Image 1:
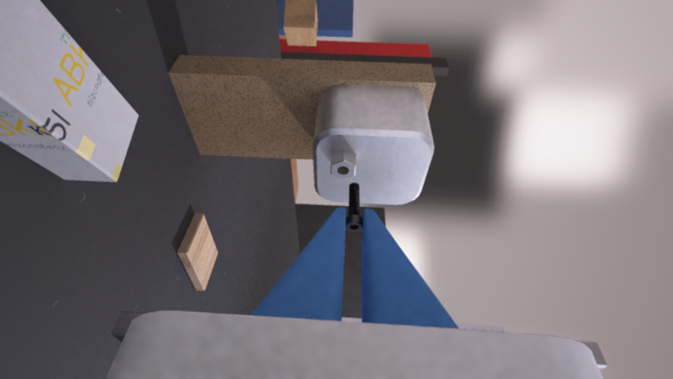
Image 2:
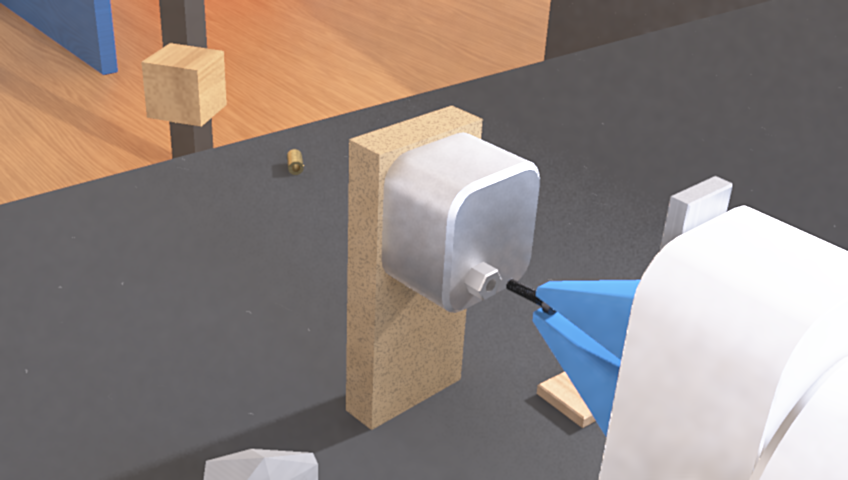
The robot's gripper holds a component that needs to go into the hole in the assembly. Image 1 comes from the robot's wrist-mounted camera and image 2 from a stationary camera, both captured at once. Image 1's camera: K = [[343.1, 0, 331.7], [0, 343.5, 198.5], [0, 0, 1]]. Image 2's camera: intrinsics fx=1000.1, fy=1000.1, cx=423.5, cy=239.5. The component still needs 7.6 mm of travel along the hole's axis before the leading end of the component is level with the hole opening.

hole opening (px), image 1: [343, 170]
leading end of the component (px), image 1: [354, 185]
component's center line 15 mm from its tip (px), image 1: [354, 219]
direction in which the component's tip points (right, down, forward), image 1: [0.04, -0.80, 0.60]
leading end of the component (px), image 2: [509, 283]
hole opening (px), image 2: [490, 285]
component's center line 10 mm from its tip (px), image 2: [534, 296]
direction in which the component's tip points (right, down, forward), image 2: [-0.73, -0.36, 0.58]
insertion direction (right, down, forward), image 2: [-0.69, -0.39, 0.61]
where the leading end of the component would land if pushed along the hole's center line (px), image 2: [491, 274]
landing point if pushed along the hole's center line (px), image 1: [354, 170]
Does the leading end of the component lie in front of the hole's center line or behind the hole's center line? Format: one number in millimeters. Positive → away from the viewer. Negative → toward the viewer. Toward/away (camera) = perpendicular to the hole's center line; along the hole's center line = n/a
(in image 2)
-3
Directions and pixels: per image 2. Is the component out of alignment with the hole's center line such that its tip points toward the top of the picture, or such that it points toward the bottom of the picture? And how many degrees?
down, 2 deg
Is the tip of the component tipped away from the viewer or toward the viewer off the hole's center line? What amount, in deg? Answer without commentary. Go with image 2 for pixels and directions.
toward, 2 deg
